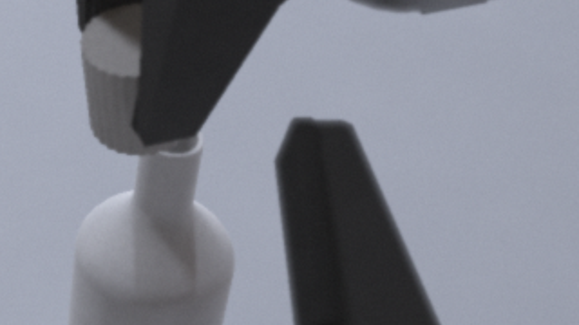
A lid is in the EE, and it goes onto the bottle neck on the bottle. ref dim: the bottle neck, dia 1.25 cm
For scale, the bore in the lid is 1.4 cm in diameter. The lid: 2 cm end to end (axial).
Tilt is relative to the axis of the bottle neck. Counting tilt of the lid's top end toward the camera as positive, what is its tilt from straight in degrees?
8°

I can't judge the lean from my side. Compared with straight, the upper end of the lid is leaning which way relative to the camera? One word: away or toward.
toward

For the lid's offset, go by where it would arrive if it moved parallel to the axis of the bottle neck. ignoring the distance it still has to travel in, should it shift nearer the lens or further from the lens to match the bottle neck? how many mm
further from the lens, 10.2 mm

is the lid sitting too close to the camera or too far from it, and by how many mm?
too close to the camera, 10.2 mm

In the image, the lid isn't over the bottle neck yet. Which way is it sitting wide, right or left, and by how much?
Left, 6.4 mm

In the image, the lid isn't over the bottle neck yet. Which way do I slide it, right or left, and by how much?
Right, 6.4 mm

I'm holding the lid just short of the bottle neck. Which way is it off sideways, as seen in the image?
Left.

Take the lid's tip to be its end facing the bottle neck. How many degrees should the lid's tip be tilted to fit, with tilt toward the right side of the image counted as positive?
-8°

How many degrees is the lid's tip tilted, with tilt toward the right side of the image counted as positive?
8°

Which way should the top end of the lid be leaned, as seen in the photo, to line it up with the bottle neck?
Right
